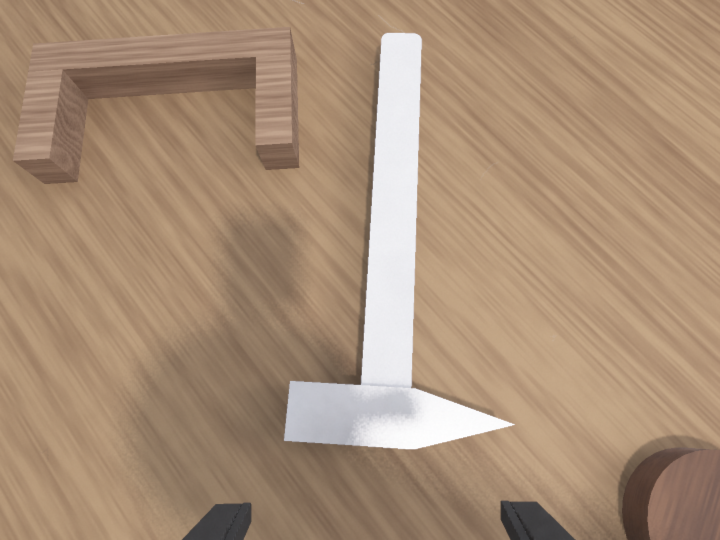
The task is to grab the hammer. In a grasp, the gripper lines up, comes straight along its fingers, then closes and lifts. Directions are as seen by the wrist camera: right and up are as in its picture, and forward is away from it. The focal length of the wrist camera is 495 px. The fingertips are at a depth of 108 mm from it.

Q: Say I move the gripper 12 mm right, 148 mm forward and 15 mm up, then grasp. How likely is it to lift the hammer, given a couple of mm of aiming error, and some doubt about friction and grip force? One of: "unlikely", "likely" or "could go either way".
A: likely
